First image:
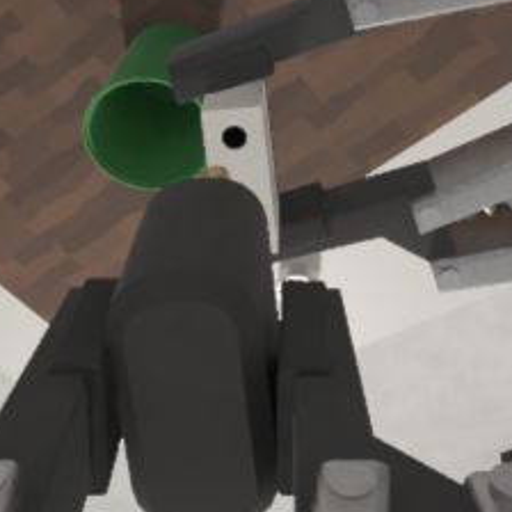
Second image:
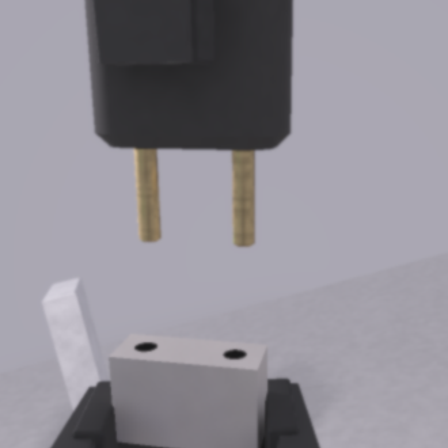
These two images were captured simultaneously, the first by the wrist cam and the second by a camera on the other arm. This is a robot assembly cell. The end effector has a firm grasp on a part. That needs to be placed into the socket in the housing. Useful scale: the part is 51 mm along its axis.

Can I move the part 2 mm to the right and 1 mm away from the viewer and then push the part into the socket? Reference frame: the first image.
Yes. It's already straight, so go ahead.
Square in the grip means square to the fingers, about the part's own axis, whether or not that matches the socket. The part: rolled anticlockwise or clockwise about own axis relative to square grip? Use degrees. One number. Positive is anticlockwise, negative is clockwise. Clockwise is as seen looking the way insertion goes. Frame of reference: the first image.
6.4
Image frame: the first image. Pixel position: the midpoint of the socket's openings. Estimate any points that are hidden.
(240, 184)
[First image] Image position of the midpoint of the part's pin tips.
(224, 228)
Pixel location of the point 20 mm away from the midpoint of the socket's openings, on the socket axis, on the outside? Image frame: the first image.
(233, 230)
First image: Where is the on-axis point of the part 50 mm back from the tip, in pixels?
(193, 415)
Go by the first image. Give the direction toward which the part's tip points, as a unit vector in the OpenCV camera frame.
[-0.01, -0.26, 0.96]
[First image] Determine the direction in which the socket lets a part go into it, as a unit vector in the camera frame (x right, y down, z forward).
[-0.02, -0.26, 0.96]
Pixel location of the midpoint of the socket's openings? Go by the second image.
(189, 350)
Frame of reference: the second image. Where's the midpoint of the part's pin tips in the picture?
(196, 242)
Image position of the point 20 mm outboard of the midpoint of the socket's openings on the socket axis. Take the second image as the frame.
(186, 257)
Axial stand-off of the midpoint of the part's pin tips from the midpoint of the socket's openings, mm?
23 mm
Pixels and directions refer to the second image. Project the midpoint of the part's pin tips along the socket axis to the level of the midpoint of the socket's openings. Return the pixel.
(199, 348)
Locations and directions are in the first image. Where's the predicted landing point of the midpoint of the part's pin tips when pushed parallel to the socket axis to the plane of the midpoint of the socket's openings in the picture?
(232, 176)
